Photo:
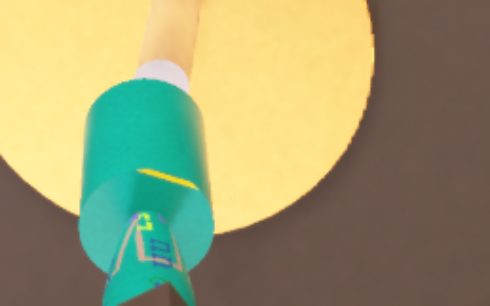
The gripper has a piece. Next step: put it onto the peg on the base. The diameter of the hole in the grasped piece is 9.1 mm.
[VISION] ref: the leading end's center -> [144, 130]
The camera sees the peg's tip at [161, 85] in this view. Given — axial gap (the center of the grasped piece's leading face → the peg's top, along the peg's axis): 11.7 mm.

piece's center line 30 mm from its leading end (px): [148, 275]
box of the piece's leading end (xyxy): [83, 77, 204, 182]
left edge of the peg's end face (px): [133, 79]
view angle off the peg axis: 28°
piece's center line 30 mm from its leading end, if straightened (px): [118, 259]
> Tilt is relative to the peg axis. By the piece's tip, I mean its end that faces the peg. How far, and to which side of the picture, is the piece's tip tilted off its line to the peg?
7° to the left
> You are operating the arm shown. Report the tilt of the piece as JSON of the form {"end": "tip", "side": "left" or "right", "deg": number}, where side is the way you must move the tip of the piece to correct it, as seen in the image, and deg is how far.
{"end": "tip", "side": "right", "deg": 7}
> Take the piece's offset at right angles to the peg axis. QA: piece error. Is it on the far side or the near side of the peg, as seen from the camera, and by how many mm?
Far side, 1 mm
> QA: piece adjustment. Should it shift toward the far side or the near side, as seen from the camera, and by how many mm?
Near side, 1 mm
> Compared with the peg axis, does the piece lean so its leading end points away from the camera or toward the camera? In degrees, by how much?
toward, 3°
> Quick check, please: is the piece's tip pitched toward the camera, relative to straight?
Yes
